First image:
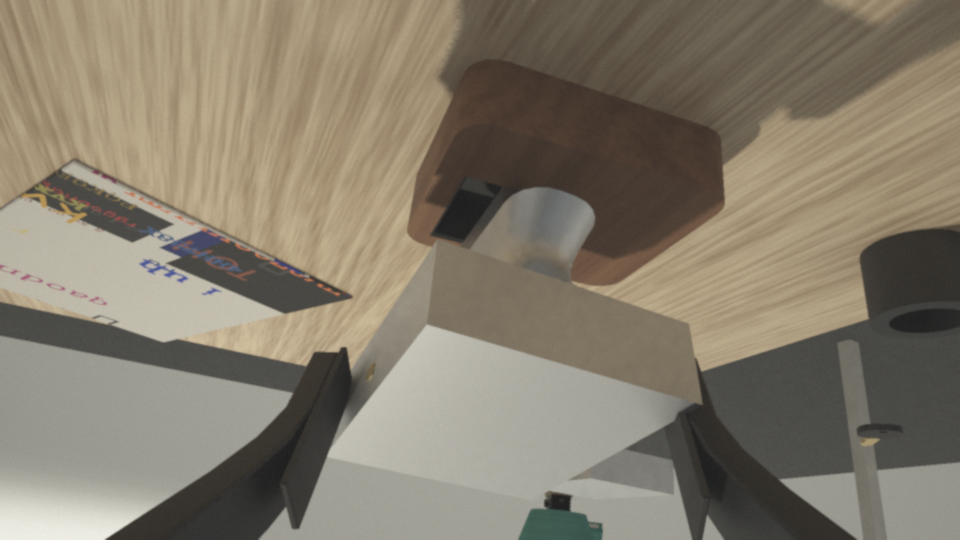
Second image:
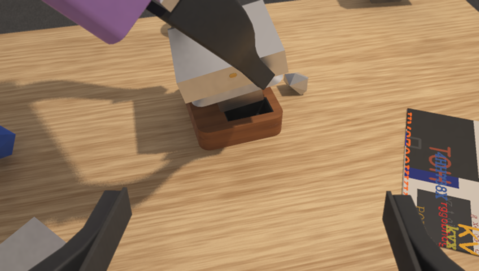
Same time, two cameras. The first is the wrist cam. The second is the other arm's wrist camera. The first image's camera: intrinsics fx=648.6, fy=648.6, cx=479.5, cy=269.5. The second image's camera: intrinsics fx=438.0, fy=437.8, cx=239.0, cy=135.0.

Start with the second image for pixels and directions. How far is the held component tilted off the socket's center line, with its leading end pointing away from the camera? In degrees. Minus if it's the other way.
+5

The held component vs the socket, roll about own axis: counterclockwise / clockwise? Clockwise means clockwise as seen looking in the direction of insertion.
clockwise

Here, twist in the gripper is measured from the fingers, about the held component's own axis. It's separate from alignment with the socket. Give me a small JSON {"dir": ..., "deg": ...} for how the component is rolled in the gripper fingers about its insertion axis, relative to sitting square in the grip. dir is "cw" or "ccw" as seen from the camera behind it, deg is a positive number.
{"dir": "cw", "deg": 29}

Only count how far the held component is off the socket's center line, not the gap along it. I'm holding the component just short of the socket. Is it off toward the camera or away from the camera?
It's off away from the camera.

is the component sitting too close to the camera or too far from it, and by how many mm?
too far from the camera, 4.4 mm

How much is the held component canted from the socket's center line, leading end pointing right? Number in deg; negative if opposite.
+12

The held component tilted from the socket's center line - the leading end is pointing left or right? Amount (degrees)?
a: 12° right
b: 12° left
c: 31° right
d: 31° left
a

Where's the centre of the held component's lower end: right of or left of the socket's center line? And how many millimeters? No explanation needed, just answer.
4.5 mm left

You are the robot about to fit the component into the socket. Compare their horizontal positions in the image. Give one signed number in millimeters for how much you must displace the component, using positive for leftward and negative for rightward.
-4.5 mm

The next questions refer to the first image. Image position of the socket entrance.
(476, 216)

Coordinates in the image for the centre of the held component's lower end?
(501, 231)

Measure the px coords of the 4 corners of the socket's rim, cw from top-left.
(467, 178), (525, 194), (483, 247), (433, 235)

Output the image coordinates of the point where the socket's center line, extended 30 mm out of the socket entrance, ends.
(461, 337)

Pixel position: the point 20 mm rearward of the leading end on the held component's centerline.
(497, 303)

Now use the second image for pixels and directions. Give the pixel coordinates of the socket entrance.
(247, 108)

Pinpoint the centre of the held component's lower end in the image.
(240, 99)

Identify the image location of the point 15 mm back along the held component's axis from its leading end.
(235, 82)

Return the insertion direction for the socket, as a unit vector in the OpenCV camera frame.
[0.00, 0.69, 0.72]

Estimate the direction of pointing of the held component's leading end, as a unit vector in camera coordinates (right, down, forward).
[0.21, 0.61, 0.76]

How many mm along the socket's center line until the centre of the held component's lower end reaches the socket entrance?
4.0 mm

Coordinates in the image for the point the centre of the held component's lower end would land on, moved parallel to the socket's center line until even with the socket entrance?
(240, 104)

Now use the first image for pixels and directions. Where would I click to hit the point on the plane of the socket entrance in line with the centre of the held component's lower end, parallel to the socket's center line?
(502, 216)

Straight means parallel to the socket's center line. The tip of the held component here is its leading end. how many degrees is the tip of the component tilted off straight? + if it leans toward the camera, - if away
-12°

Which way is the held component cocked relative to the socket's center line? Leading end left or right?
left

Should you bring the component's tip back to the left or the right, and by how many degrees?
The right, 2°
